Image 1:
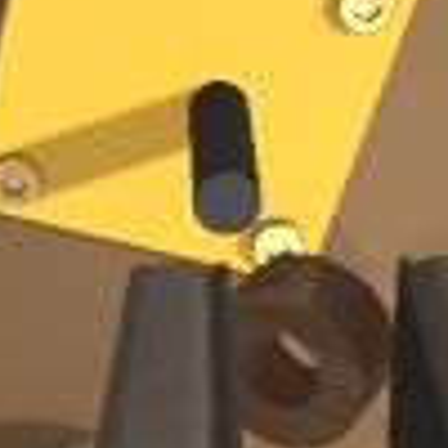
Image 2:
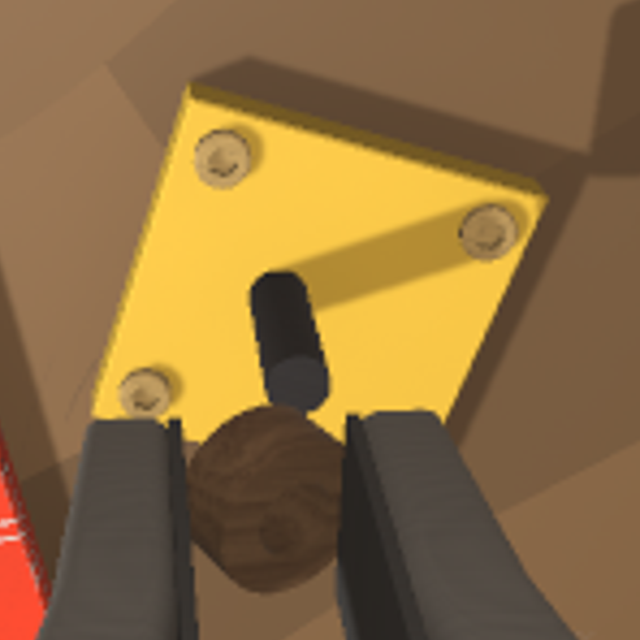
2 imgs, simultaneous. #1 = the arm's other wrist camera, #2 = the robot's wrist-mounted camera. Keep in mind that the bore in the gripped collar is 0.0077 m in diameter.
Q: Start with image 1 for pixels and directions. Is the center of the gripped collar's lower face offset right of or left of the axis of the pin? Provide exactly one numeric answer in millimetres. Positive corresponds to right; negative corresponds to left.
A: +6.6
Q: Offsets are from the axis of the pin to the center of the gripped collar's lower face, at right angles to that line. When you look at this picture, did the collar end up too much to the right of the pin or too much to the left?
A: right
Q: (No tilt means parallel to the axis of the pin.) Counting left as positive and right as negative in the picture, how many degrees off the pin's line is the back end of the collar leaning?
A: 29°
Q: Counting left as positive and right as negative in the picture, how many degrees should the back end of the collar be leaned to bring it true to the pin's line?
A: -29°
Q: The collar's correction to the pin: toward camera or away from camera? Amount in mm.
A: Toward camera, 2.6 mm.
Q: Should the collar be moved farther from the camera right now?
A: No
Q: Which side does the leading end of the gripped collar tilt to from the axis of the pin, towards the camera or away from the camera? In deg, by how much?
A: 7° away
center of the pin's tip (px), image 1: (227, 204)
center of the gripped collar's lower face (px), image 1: (315, 331)
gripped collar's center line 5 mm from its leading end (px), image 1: (292, 357)
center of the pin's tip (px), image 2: (298, 386)
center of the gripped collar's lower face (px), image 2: (248, 478)
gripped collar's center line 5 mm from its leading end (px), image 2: (279, 504)
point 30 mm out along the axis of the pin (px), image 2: (333, 545)
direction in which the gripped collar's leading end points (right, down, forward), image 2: [-0.49, -0.47, 0.74]
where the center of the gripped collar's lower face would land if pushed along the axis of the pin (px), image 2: (233, 373)
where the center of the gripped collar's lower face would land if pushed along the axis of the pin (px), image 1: (295, 218)
